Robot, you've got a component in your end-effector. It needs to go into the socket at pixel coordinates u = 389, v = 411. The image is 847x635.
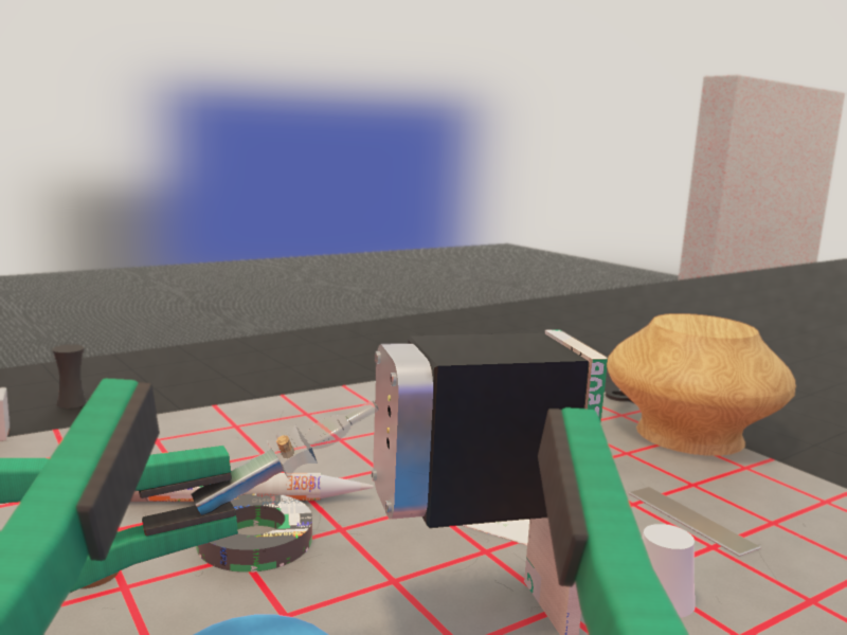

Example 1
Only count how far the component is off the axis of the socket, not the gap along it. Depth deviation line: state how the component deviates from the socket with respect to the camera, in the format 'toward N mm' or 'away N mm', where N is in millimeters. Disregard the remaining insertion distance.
toward 3.5 mm

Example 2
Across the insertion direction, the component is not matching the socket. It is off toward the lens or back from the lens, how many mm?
Toward the lens, 3.5 mm.

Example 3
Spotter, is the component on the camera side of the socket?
Yes

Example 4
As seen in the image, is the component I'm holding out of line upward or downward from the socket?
upward

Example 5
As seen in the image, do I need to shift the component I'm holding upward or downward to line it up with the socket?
downward

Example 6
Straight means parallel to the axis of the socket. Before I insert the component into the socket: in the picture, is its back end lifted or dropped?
Dropped

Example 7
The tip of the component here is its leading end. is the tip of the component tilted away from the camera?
yes
